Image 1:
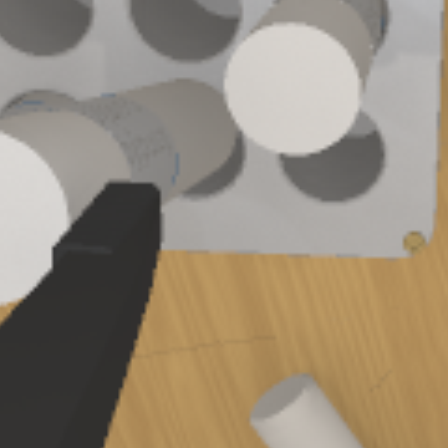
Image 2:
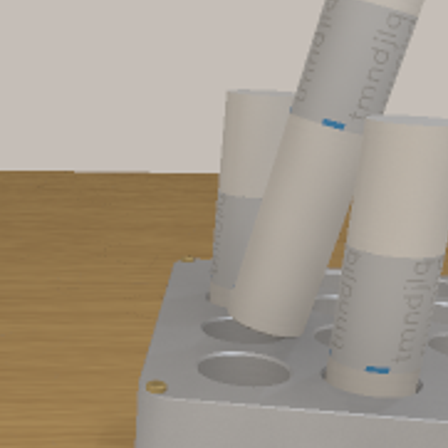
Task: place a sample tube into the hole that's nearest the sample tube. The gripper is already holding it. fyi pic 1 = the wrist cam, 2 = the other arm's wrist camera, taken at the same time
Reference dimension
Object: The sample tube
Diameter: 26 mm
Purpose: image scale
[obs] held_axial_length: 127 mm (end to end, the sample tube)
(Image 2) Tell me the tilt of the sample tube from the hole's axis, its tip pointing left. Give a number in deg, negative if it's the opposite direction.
+12
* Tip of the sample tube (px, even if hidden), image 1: (186, 128)
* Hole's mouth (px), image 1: (190, 149)
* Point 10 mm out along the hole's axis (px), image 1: (181, 161)
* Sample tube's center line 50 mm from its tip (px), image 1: (131, 152)
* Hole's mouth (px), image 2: (244, 329)
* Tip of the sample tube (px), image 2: (264, 323)
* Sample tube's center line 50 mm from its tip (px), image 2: (316, 170)
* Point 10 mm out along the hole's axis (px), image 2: (247, 300)
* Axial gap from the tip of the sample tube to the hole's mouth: 2.5 mm
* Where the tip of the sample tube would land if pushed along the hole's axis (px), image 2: (263, 331)
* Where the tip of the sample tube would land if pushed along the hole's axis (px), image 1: (189, 125)
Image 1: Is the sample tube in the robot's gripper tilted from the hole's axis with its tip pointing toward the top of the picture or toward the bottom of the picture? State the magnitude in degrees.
Down, 12°
